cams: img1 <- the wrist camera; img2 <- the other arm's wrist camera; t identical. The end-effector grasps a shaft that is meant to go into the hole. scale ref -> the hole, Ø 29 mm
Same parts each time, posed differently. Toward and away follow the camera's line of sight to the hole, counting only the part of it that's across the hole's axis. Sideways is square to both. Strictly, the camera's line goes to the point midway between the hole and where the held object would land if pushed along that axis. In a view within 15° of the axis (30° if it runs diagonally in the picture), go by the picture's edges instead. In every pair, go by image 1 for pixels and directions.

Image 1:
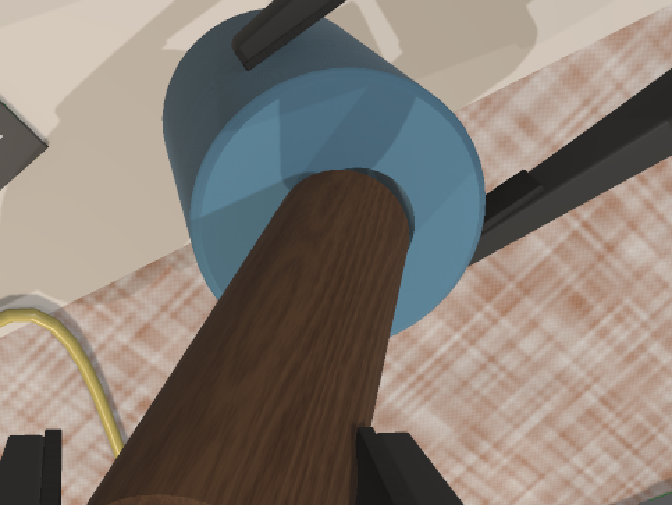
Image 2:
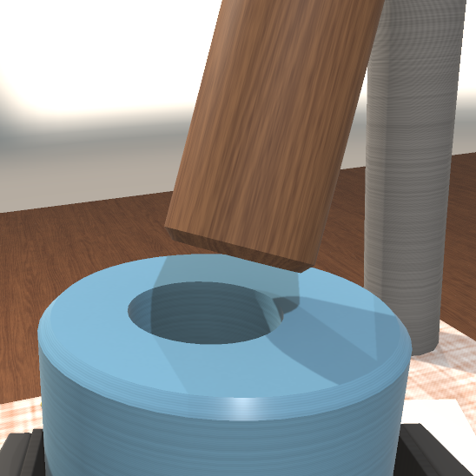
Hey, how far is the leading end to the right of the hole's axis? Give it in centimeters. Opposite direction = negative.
-0.48

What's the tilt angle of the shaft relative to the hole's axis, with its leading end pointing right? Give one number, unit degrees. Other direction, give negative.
20.8

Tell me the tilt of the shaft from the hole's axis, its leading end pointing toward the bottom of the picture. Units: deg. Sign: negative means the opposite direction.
2.5

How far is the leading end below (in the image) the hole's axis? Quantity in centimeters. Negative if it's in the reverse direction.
-0.34
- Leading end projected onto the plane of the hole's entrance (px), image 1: (332, 215)
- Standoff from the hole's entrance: 0.99 cm

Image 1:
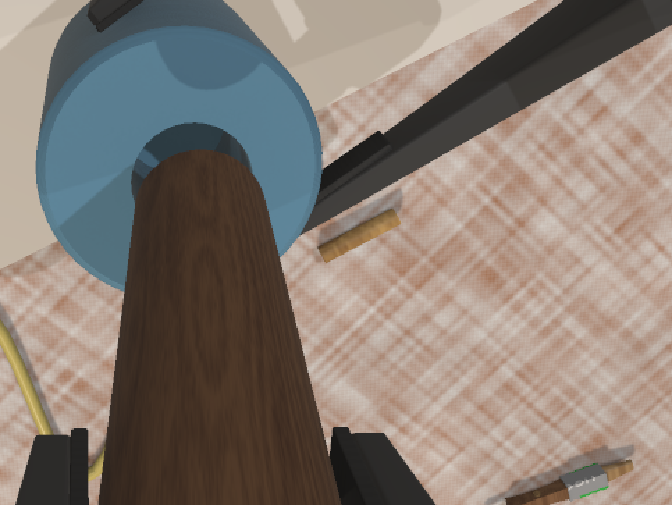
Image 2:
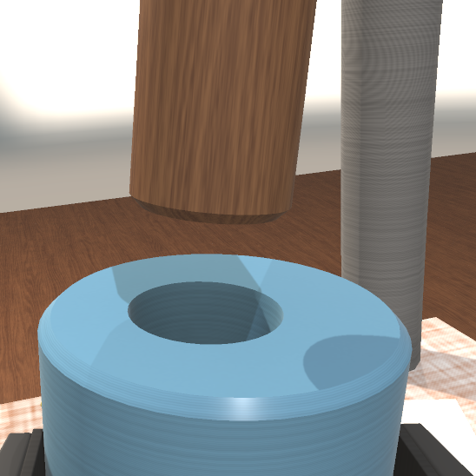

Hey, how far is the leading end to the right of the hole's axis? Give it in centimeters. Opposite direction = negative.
-0.02

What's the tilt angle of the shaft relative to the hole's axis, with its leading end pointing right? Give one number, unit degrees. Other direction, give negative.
4.6

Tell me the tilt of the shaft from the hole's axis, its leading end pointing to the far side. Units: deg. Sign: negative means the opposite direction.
2.0

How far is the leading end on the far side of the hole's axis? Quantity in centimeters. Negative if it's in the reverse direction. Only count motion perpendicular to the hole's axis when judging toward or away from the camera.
0.00
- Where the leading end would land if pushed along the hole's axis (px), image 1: (191, 182)
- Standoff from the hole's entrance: 1.92 cm

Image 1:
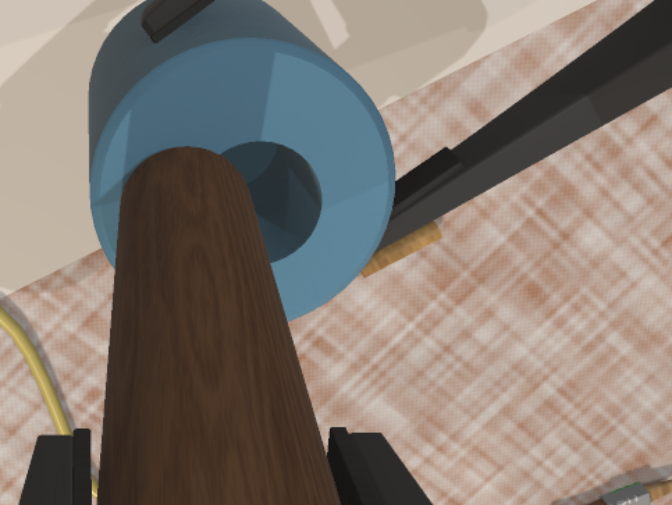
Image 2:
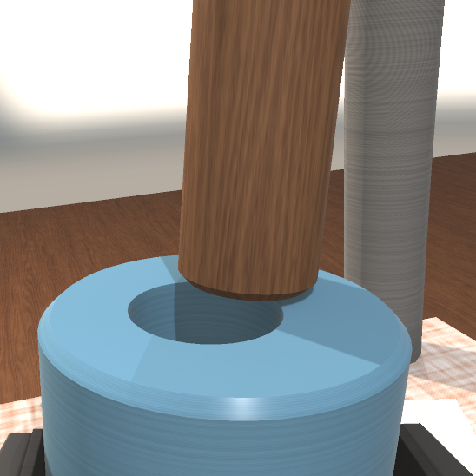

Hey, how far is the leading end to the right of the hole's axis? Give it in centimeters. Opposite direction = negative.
-1.49

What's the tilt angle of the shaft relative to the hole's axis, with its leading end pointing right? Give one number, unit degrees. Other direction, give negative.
3.1

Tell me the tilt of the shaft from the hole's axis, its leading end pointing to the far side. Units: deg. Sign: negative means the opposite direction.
1.3

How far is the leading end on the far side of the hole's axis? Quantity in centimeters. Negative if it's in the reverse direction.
-0.58
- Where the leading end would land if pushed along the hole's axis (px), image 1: (185, 205)
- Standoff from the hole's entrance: 0.09 cm
